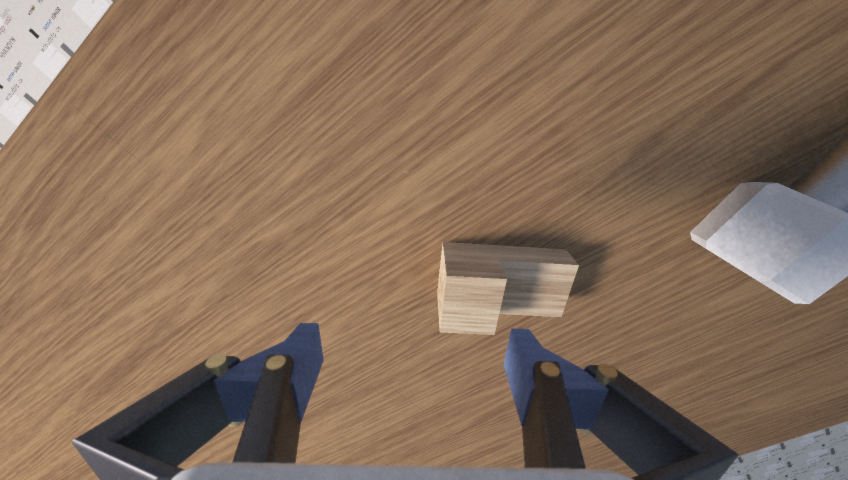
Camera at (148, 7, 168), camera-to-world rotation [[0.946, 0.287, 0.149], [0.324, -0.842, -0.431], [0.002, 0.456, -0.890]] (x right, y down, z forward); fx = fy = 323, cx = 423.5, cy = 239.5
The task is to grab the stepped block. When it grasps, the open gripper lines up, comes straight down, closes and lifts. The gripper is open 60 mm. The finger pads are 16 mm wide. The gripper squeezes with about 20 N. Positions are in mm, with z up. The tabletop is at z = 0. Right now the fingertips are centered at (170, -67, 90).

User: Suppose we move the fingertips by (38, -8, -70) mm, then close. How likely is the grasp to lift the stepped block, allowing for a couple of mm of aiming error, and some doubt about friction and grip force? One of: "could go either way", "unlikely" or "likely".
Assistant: likely

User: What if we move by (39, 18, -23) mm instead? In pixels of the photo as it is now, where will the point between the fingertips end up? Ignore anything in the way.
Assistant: (528, 291)

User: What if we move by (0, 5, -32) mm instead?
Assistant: (420, 277)
